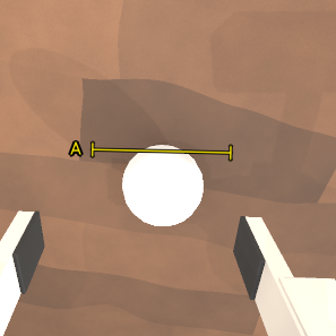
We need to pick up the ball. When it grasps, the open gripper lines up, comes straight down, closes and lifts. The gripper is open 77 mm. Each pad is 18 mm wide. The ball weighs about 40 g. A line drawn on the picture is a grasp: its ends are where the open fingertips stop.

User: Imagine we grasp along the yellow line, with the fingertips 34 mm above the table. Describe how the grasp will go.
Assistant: A finger catches its edge, and pushes it aside.
